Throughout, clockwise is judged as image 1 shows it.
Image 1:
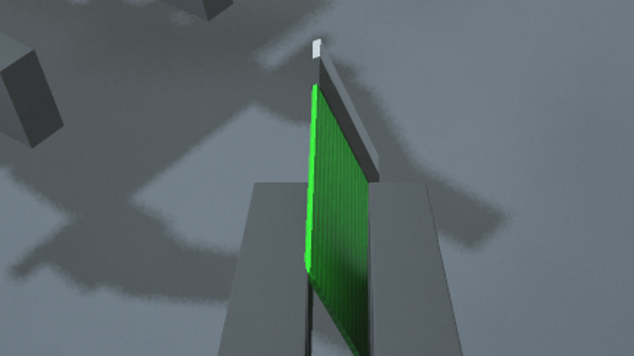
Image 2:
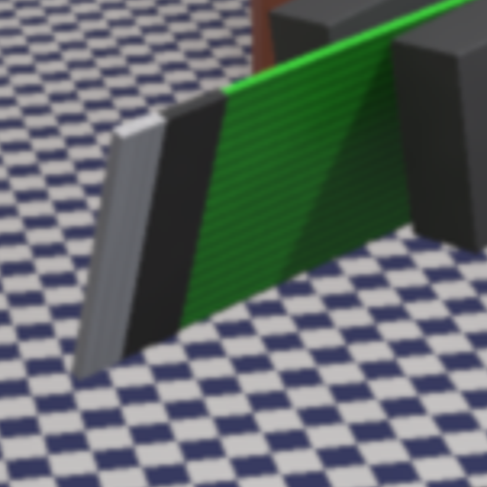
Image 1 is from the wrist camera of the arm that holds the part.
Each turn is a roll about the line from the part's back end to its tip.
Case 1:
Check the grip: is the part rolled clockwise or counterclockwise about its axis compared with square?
Counterclockwise
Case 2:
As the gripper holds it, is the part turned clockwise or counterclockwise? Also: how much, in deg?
Counterclockwise, 22°
